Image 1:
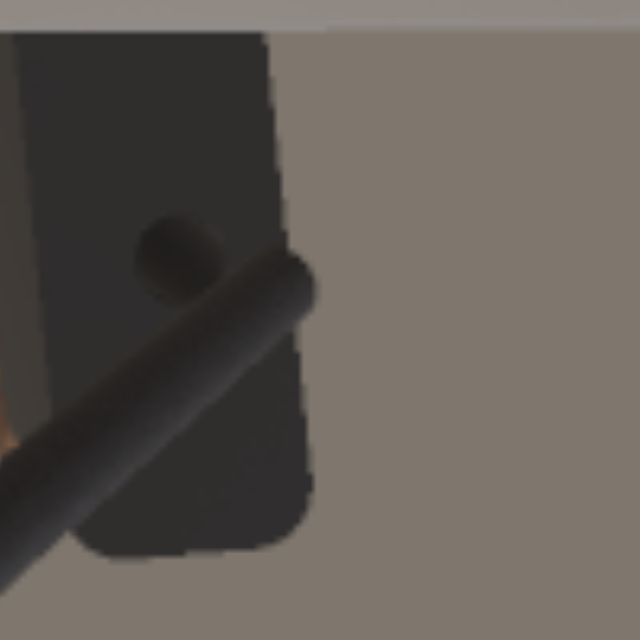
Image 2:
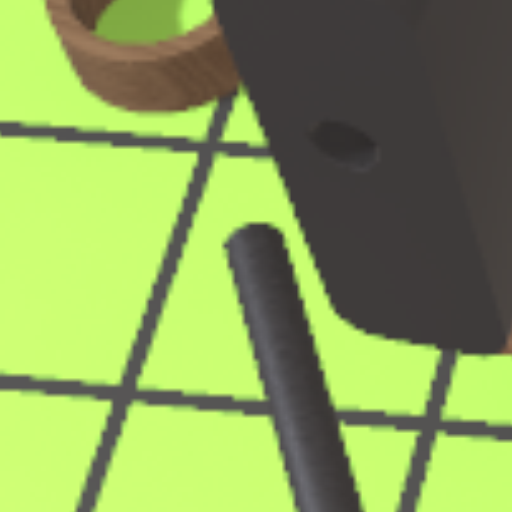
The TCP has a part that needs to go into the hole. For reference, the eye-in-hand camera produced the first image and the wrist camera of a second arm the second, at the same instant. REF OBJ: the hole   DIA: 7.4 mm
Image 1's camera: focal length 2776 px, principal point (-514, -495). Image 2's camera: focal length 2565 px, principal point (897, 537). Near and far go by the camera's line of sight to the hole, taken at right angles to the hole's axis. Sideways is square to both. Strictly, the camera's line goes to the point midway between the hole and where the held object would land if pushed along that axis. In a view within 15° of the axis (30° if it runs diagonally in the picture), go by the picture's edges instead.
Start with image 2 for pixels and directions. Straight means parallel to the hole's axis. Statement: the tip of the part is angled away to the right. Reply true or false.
false

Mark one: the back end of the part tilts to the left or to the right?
right

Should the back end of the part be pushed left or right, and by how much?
Left, 28.6°

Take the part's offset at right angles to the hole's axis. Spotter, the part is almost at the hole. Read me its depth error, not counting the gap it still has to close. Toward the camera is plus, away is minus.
-2.8 mm

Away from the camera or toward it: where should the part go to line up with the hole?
Toward it

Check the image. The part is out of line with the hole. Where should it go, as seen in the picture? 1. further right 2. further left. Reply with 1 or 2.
1

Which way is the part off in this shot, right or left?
It's off to the left.

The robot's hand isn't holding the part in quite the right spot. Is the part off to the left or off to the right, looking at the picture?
It's off to the left.

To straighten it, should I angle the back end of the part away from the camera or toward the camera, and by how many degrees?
Away from the camera, 18.7 degrees

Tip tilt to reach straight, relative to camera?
18.7° toward the camera.
